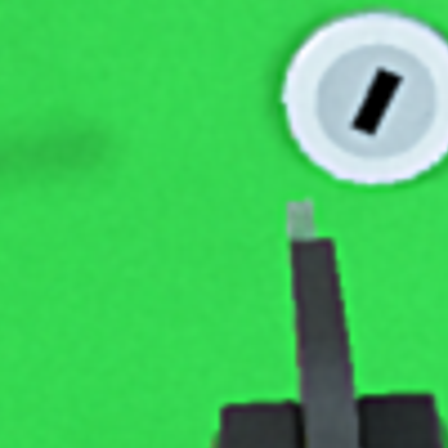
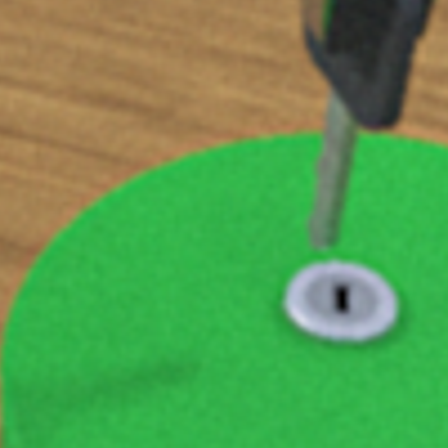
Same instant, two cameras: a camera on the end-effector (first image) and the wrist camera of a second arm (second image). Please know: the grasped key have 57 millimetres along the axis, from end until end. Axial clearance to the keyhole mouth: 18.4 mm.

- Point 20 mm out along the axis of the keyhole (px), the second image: [355, 210]
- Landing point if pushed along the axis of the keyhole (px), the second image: [307, 326]
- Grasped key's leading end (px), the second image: [318, 245]
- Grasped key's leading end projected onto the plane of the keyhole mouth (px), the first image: [296, 146]
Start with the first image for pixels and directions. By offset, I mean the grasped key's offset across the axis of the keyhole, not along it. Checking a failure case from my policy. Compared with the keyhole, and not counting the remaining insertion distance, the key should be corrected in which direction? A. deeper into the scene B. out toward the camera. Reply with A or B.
B
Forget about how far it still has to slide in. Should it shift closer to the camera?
Yes
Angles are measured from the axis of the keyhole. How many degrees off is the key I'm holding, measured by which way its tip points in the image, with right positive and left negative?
-2°
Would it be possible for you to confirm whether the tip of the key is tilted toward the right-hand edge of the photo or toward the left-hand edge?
It is tilted toward the left-hand edge.
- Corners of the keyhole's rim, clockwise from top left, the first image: [378, 66], [403, 76], [374, 137], [349, 127]
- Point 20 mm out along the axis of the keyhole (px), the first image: [387, 173]
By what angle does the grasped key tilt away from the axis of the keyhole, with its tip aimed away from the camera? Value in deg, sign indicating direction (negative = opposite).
-1
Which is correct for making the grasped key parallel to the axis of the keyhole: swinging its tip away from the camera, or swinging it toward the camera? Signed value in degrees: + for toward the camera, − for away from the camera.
-1
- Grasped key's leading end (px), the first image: [299, 214]
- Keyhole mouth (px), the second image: [341, 298]
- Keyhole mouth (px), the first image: [376, 102]
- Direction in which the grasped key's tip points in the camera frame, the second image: [-0.04, 0.71, 0.71]
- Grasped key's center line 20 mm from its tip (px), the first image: [310, 305]
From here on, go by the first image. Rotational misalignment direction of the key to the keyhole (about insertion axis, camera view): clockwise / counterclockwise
counterclockwise
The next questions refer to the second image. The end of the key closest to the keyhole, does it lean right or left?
It leans left.
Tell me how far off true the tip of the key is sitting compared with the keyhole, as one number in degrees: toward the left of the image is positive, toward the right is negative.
2°
